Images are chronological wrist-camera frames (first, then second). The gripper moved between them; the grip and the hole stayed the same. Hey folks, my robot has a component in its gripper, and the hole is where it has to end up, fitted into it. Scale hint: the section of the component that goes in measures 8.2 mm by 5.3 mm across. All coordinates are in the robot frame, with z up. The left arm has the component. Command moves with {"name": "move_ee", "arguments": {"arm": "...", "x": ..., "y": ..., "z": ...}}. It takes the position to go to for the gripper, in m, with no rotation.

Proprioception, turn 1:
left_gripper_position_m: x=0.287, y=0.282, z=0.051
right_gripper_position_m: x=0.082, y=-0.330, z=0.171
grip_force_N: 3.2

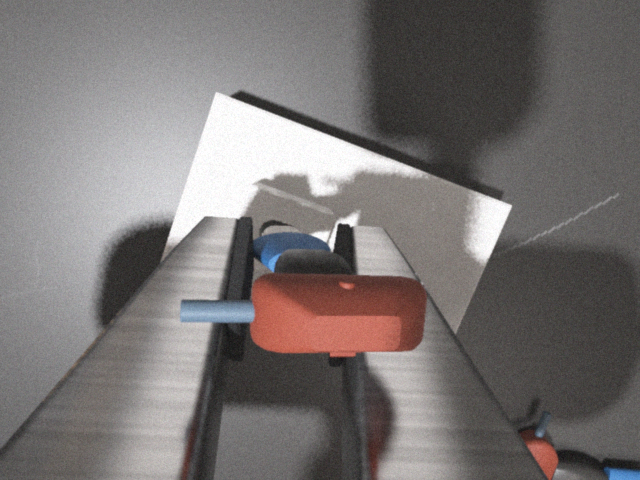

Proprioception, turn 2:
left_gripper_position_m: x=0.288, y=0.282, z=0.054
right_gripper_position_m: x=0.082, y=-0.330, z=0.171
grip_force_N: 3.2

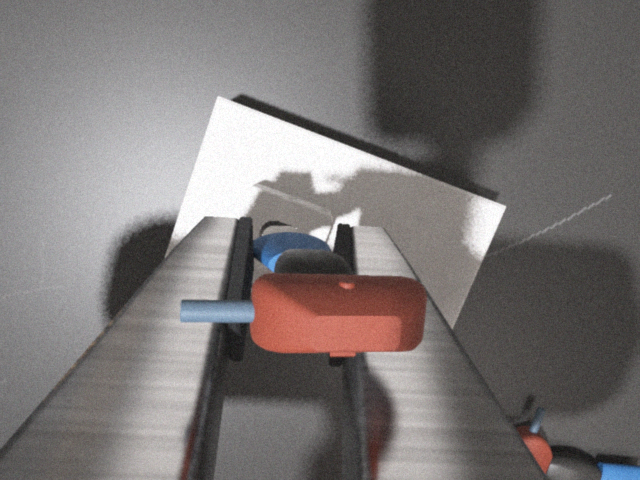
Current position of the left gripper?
x=0.288, y=0.282, z=0.054
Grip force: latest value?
3.2 N
